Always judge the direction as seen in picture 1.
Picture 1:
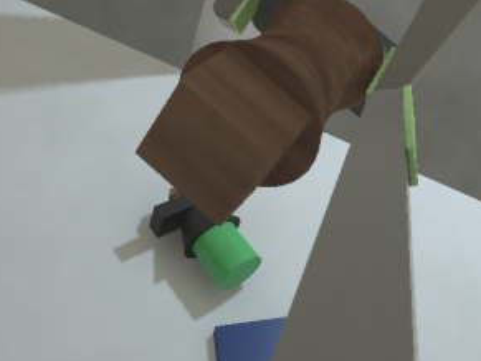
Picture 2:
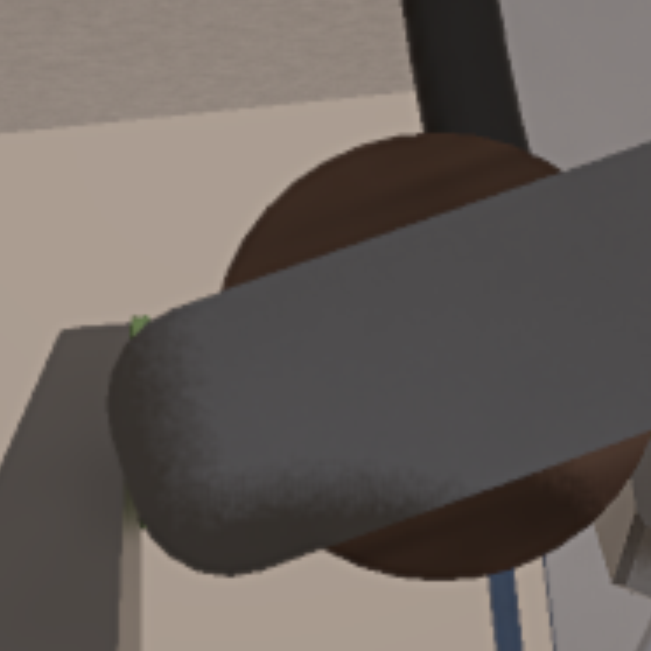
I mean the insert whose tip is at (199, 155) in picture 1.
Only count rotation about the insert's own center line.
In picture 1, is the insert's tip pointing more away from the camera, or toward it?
toward
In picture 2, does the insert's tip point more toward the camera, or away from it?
away
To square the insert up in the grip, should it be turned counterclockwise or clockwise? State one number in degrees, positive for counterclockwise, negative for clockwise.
14.8
